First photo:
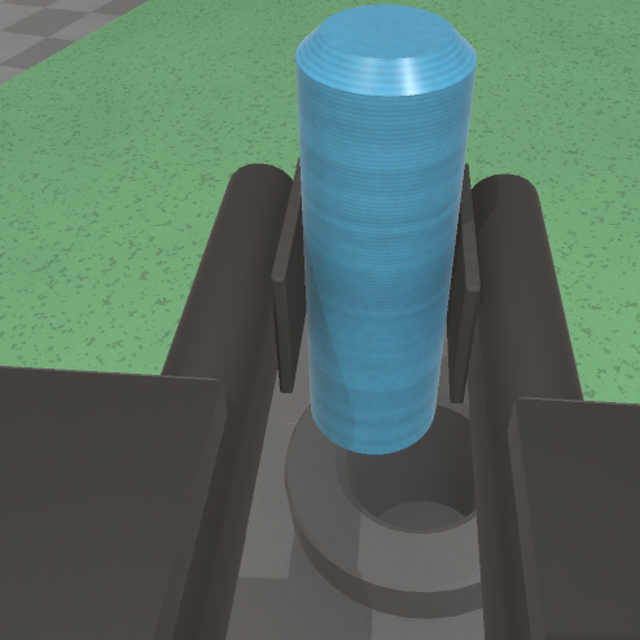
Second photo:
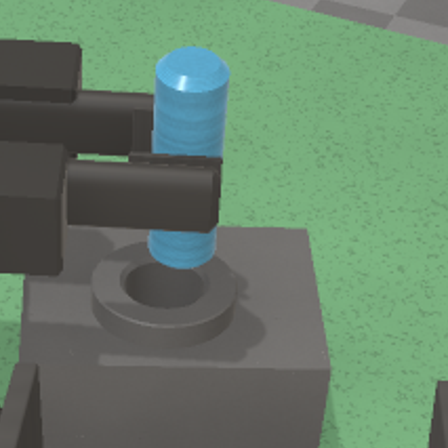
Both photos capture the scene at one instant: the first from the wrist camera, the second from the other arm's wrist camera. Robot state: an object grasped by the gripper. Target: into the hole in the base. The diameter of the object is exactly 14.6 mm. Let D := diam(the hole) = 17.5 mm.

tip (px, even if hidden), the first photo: [372, 412]
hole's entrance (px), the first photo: [418, 456]
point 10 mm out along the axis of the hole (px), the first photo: [416, 400]
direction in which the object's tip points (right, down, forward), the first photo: [0.00, 0.78, 0.62]
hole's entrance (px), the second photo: [164, 281]
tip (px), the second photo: [181, 253]
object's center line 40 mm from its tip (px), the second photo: [191, 94]
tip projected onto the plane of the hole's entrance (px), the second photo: [180, 268]
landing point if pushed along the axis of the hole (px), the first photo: [374, 432]

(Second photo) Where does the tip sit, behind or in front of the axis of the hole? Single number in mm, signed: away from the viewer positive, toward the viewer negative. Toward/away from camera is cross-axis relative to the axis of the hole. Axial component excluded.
5.4

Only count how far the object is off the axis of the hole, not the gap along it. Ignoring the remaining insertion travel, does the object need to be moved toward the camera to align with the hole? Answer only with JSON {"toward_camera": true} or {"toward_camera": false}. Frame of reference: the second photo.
{"toward_camera": true}

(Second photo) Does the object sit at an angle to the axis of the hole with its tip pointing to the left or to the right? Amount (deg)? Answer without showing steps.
right, 0.2°

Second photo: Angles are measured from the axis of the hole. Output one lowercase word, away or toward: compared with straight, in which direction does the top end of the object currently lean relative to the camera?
toward
